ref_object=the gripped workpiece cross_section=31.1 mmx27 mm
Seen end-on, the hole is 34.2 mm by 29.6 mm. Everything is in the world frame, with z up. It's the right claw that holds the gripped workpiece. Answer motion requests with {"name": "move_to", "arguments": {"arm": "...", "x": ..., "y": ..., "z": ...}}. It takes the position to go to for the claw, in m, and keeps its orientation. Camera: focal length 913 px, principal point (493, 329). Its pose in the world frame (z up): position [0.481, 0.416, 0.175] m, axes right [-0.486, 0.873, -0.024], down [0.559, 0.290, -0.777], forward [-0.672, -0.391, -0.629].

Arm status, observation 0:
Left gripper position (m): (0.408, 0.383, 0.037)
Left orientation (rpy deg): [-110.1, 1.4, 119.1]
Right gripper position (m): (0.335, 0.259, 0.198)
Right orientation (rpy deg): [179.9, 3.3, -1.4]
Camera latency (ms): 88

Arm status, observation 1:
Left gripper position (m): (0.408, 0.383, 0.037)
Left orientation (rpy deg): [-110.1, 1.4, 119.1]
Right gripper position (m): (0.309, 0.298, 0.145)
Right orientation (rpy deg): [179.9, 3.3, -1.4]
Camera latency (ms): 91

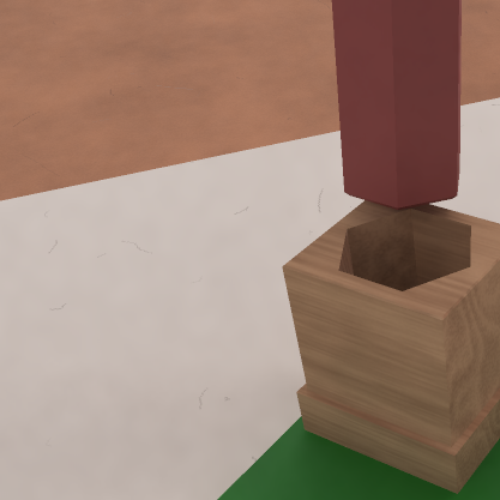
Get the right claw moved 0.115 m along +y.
{"name": "move_to", "arguments": {"arm": "right", "x": 0.309, "y": 0.413, "z": 0.145}}

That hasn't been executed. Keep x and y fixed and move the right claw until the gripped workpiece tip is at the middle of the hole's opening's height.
{"name": "move_to", "arguments": {"arm": "right", "x": 0.309, "y": 0.298, "z": 0.141}}
